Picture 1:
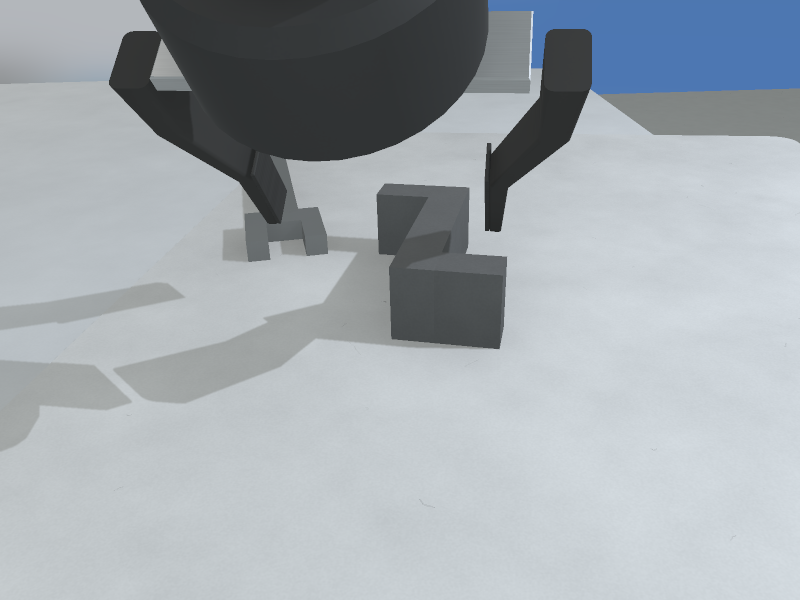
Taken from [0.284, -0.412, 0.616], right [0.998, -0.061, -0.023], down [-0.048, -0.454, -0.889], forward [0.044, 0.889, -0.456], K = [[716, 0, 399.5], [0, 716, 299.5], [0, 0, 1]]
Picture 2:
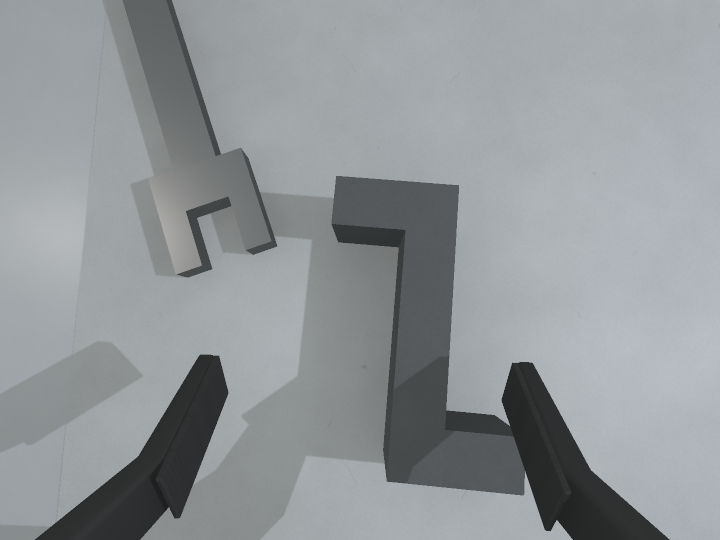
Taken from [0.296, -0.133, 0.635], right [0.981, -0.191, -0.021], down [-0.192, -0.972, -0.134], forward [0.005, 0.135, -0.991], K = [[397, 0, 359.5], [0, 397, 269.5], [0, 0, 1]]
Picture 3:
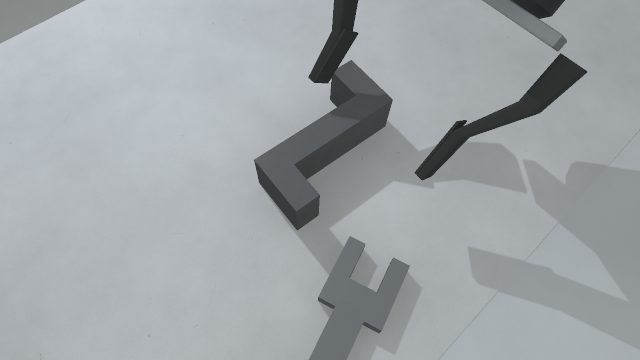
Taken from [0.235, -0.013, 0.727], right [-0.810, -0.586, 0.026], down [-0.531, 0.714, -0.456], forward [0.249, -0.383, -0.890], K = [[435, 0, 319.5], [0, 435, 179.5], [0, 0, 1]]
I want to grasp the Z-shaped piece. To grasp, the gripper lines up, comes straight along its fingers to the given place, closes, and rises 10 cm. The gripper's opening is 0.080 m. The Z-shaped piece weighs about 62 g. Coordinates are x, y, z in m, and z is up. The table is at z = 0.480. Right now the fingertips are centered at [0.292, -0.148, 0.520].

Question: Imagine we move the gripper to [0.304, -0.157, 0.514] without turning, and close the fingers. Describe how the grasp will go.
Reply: It's held firmly, and lifts cleanly.
